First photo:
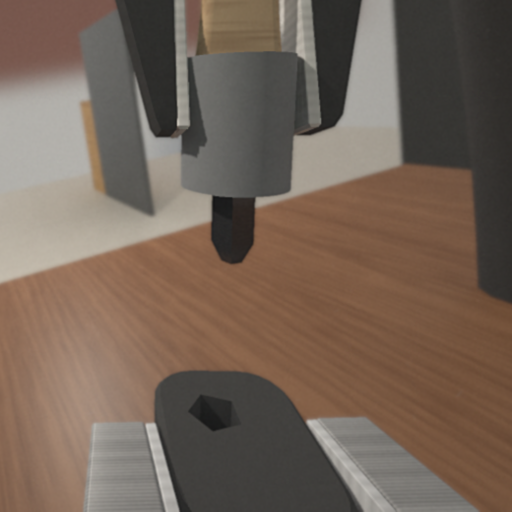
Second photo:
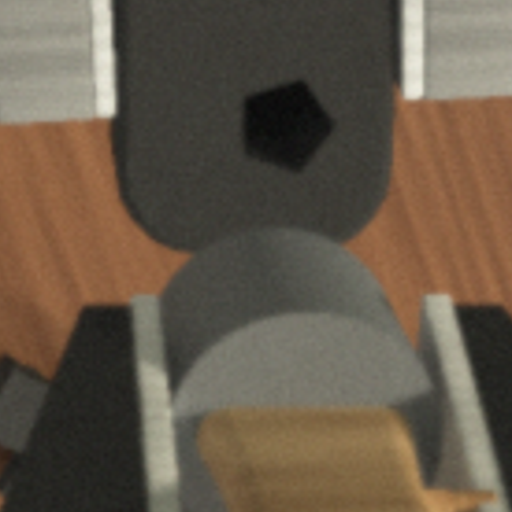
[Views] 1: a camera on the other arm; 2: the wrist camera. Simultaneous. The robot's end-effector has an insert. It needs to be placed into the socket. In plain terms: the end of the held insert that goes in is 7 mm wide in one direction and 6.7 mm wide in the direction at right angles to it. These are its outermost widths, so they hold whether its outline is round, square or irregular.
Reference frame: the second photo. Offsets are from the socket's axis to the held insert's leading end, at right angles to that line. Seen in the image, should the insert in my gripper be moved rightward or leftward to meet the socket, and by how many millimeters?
Rightward, 4.3 mm
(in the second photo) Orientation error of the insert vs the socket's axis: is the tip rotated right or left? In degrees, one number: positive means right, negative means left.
0
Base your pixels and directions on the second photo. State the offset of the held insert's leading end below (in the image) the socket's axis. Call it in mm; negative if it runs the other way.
7.9
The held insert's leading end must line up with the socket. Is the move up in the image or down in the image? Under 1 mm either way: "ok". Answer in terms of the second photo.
Up
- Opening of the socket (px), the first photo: (214, 411)
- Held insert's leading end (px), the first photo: (231, 260)
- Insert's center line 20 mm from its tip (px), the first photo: (234, 146)
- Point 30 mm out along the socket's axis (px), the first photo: (219, 233)
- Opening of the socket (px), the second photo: (285, 126)
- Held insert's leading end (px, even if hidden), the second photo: (254, 291)
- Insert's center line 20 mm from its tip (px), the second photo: (281, 370)
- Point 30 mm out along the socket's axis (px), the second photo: (325, 216)
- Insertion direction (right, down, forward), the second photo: [0.01, -0.27, 0.96]
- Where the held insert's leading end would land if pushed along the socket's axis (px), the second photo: (231, 216)
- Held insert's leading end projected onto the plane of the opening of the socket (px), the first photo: (227, 380)
